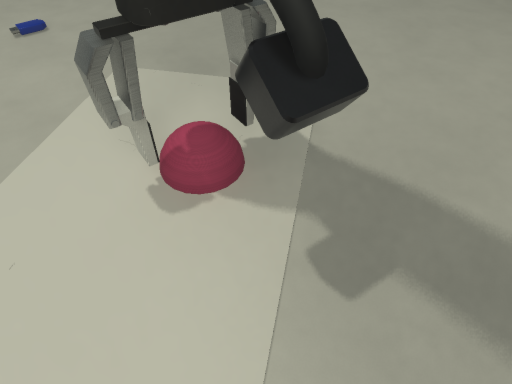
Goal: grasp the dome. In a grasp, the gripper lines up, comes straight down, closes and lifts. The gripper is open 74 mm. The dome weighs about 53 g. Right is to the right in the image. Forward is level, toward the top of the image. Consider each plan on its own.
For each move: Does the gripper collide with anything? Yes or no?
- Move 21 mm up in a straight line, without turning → No
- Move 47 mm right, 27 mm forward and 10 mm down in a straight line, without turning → Yes
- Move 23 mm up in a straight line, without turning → No
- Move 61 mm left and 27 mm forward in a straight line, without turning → No
